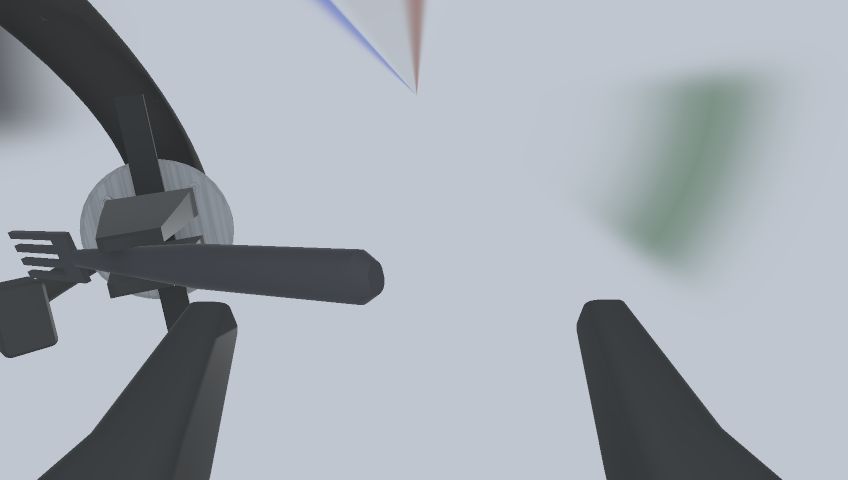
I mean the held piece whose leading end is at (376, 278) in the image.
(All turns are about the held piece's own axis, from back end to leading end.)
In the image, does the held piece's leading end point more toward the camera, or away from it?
toward

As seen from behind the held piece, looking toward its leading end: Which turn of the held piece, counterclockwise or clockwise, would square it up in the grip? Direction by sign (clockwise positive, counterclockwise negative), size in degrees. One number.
-11
